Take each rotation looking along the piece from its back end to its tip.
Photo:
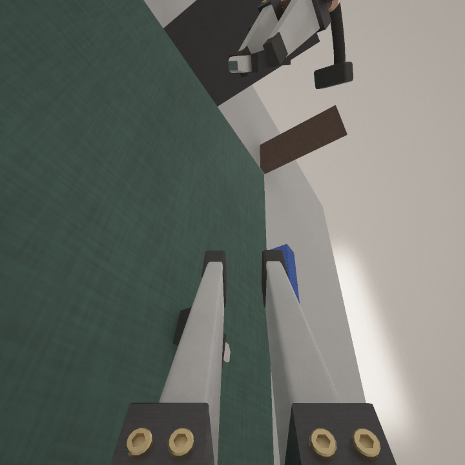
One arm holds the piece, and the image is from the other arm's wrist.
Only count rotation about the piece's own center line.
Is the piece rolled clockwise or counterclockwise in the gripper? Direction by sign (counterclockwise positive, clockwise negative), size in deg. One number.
12

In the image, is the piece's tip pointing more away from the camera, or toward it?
toward
